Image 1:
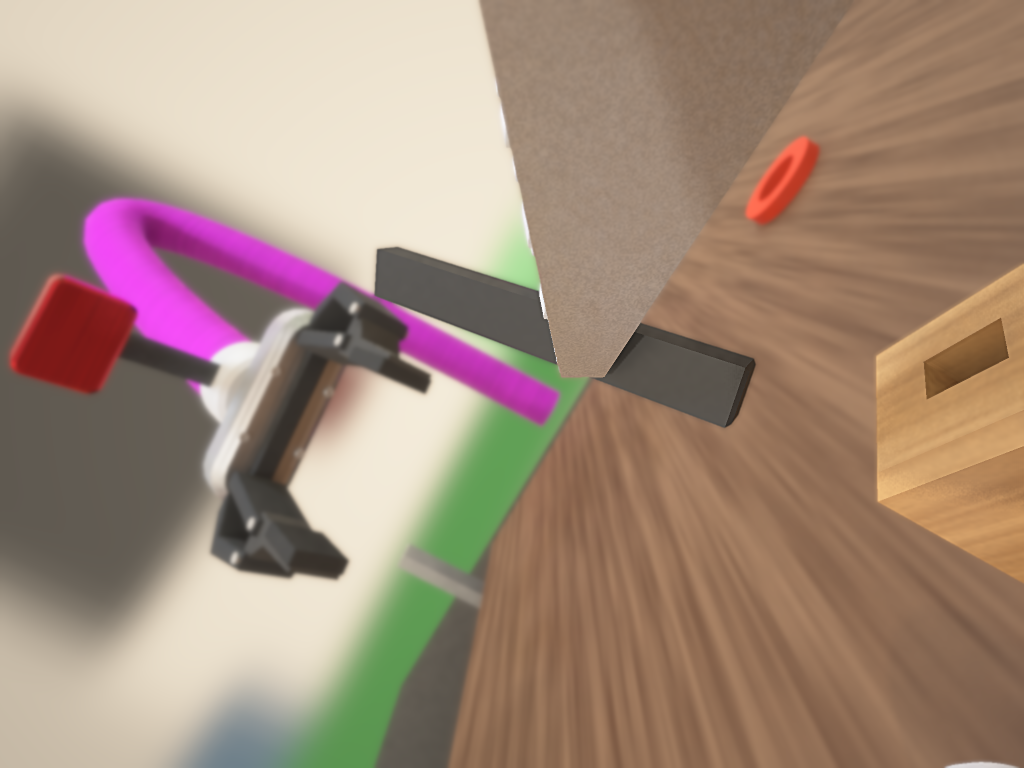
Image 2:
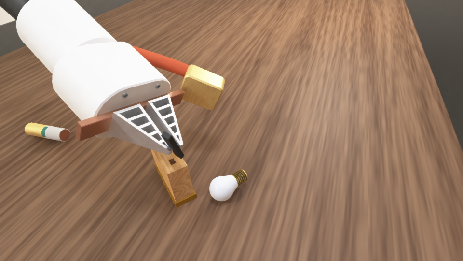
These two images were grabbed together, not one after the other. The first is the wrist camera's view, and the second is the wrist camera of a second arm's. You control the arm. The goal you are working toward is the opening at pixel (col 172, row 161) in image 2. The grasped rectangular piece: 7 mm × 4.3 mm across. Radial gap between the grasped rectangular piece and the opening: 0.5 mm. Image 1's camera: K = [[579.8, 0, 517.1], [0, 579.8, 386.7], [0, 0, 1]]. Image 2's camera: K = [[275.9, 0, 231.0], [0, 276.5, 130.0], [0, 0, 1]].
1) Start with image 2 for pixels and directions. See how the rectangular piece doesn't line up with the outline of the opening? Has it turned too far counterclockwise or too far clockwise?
counterclockwise

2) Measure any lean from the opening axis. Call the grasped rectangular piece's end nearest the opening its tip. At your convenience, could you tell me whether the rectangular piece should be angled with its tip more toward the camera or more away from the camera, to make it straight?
Toward

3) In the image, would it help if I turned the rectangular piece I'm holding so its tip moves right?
No

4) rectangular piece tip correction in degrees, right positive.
-7

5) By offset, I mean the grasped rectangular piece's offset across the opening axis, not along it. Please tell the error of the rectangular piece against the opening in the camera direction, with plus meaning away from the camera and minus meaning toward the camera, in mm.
-11 mm

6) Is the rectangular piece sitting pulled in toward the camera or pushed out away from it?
Pulled in toward the camera, 11 mm.

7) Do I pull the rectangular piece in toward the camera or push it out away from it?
Push it out away from the camera, 11 mm.

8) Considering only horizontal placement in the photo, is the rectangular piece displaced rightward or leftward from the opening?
It's displaced rightward.

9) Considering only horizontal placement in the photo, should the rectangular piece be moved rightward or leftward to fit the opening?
It should be moved leftward.
